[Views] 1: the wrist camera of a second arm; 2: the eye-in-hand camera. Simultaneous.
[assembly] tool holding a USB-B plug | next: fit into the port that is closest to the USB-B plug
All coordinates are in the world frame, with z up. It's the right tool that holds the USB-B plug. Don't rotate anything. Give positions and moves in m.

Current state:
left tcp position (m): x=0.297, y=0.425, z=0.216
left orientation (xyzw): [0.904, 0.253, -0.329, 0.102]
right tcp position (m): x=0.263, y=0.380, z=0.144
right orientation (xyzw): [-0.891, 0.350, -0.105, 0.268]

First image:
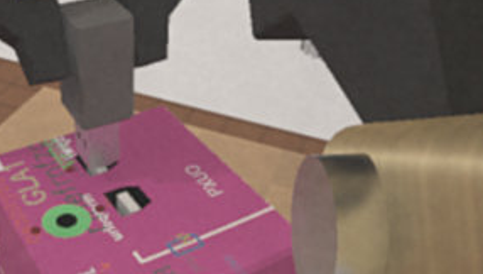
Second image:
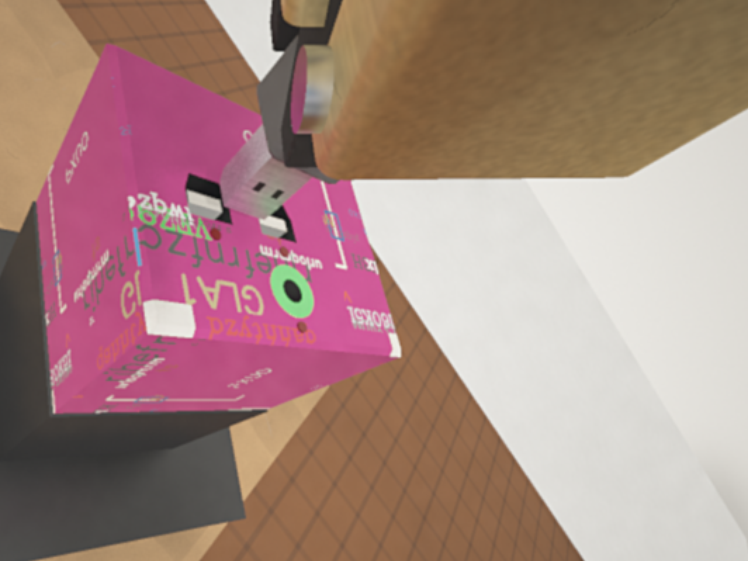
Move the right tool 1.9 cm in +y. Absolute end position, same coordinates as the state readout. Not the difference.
x=0.263, y=0.399, z=0.144

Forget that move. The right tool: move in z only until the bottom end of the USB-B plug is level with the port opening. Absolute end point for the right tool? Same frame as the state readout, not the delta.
x=0.263, y=0.380, z=0.140
